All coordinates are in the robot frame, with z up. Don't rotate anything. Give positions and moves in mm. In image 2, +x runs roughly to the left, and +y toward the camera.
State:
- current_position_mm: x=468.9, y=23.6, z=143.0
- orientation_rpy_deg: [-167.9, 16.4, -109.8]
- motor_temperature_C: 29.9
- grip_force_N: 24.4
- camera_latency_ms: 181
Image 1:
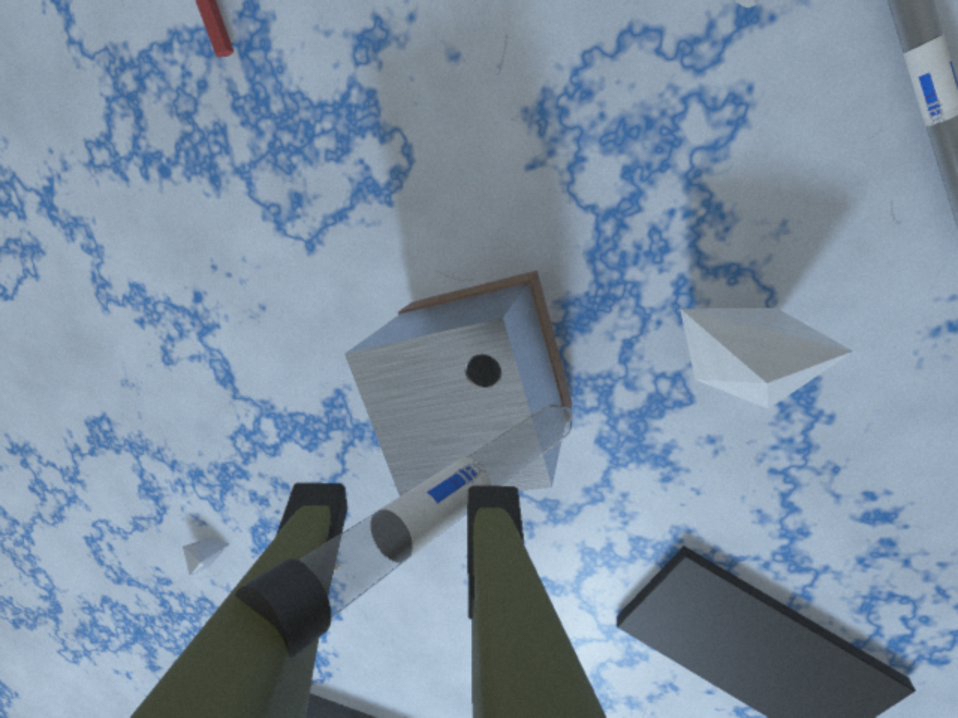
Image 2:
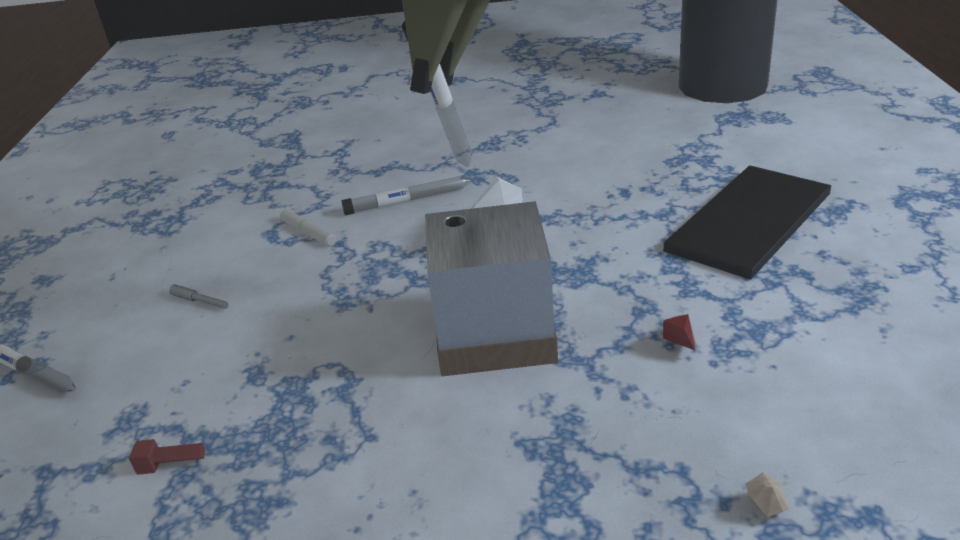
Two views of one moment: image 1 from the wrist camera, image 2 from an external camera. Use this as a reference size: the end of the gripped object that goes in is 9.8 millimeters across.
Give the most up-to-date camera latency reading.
181 ms
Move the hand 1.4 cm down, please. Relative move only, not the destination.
x=0.0, y=0.0, z=-14.0
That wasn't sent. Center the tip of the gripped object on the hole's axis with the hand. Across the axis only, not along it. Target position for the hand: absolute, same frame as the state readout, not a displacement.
x=479.4, y=51.2, z=143.0
